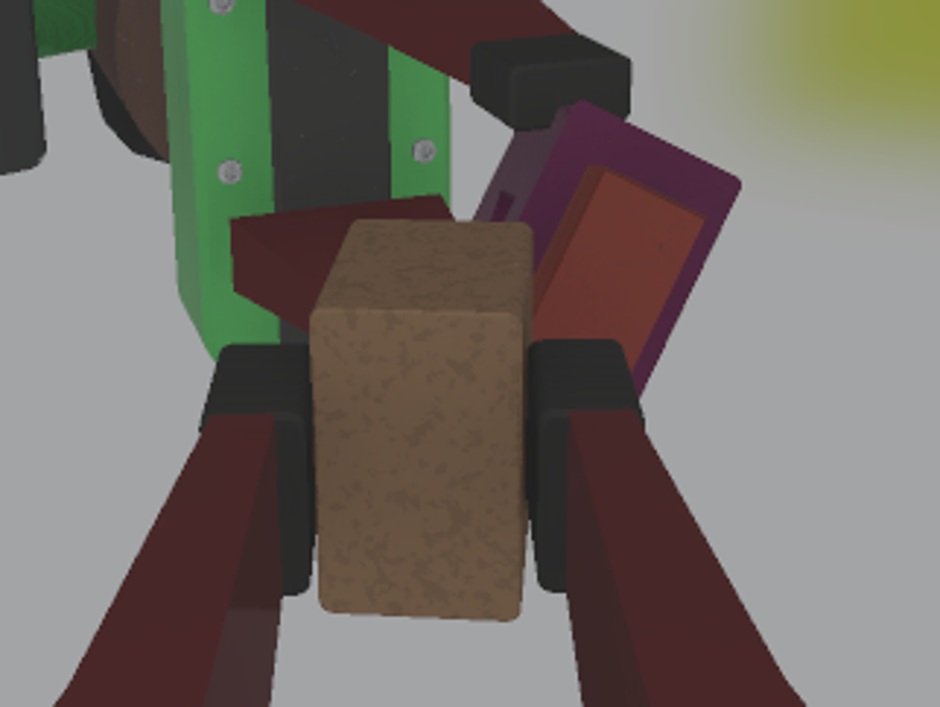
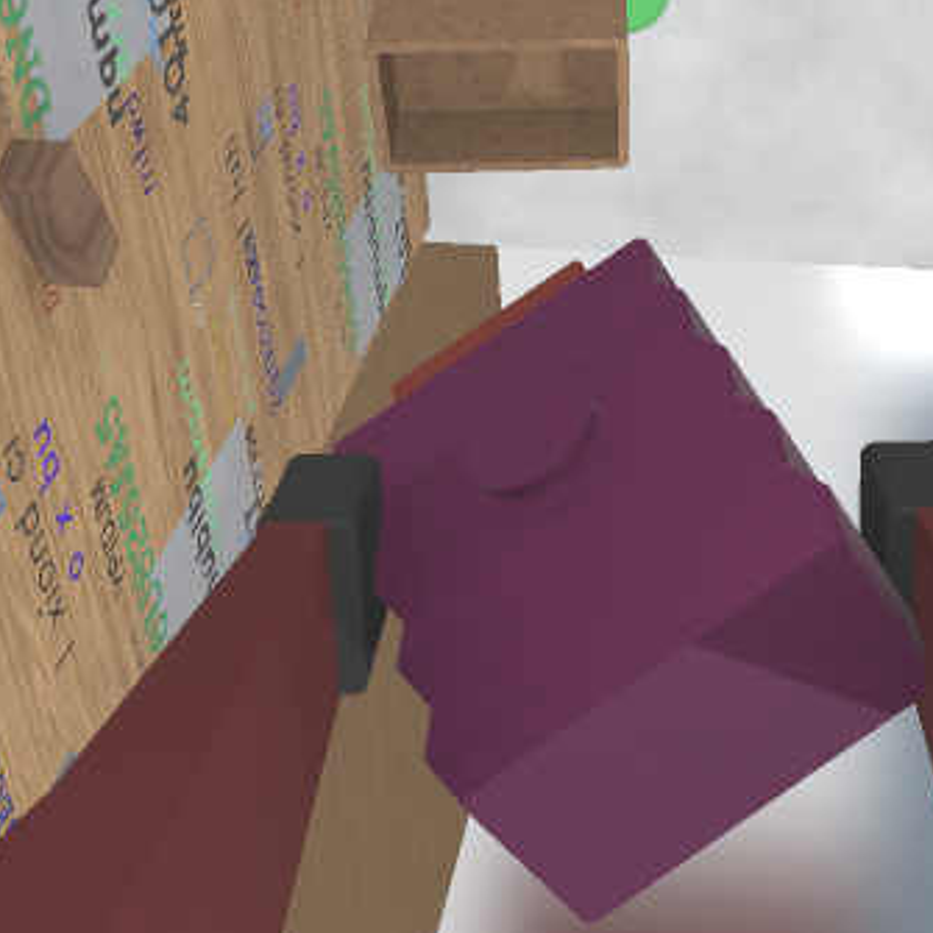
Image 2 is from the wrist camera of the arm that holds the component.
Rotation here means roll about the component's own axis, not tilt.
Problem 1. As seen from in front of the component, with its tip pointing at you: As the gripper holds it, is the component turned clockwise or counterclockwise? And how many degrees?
clockwise, 29°

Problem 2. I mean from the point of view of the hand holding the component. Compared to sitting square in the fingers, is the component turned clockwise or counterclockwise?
counterclockwise

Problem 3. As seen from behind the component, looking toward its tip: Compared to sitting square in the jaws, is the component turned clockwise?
no

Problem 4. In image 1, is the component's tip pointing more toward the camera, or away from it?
toward
